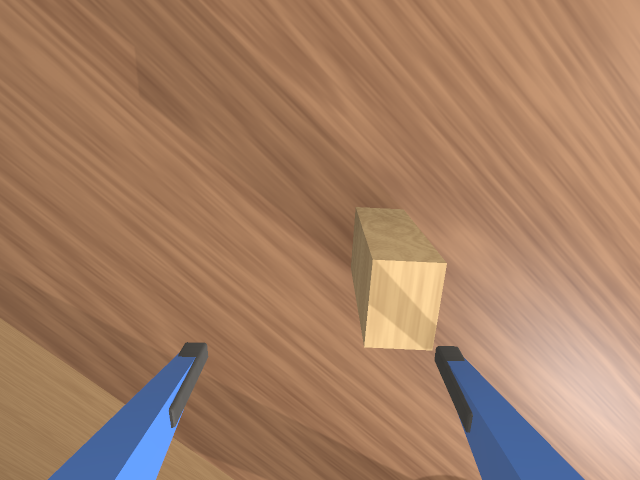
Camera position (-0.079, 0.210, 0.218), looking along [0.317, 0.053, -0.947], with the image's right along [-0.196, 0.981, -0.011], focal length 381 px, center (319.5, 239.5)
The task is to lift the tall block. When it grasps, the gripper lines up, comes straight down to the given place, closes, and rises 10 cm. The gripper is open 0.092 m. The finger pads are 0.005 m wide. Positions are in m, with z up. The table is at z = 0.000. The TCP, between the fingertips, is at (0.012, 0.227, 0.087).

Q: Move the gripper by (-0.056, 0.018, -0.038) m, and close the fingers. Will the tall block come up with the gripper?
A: No.

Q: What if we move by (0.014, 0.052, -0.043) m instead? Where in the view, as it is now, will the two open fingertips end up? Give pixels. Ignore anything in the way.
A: (326, 341) and (499, 344)
